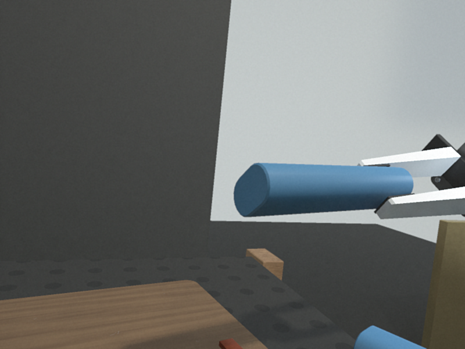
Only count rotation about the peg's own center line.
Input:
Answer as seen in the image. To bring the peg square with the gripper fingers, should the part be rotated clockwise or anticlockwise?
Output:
anticlockwise
